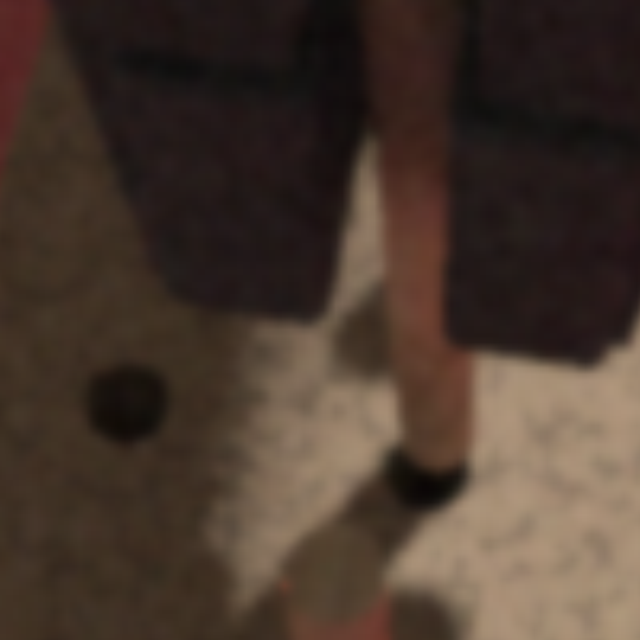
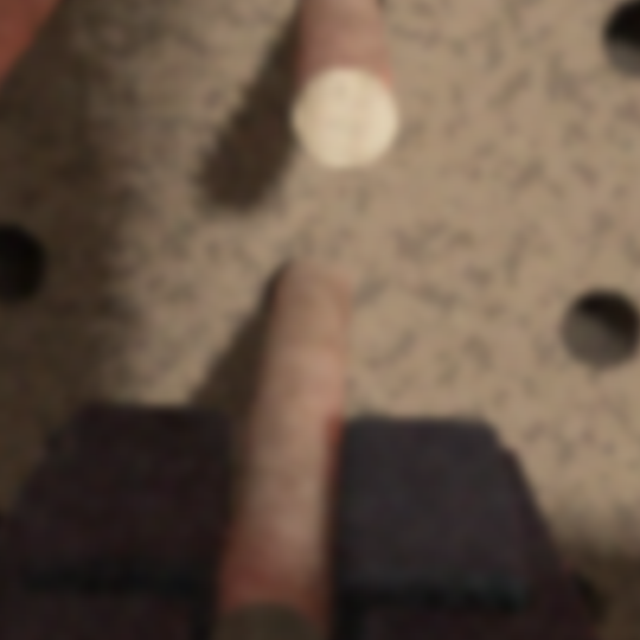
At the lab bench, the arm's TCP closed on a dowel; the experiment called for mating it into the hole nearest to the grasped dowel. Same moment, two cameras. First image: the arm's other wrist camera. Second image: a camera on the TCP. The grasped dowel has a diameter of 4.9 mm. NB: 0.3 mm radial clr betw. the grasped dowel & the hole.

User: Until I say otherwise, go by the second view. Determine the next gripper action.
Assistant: Move the dowel 0.6 mm left and 1.3 mm down in the image. Then guide it straight in.

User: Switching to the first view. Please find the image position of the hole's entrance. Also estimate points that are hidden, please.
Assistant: (426, 470)

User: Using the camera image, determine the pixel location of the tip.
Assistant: (438, 431)

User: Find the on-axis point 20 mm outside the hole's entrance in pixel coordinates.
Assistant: (429, 345)

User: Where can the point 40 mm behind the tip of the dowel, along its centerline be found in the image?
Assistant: (423, 115)

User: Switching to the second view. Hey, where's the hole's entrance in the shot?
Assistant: (305, 298)

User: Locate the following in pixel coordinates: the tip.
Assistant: (314, 291)

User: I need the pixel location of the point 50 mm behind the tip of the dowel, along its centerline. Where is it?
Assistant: (275, 586)

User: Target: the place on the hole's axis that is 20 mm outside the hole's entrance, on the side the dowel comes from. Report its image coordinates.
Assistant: (303, 390)

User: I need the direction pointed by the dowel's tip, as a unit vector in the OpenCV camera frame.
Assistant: [0.02, -0.20, 0.98]

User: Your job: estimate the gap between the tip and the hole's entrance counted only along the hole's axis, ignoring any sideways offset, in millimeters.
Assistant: 3.4 mm

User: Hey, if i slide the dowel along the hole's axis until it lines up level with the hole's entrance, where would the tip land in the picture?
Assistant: (314, 278)

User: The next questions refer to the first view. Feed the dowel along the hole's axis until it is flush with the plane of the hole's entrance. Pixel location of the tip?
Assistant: (437, 451)

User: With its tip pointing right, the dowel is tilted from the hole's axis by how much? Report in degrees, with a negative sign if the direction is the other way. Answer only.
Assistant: 2

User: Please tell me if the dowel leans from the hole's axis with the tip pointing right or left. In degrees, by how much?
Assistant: right, 2°
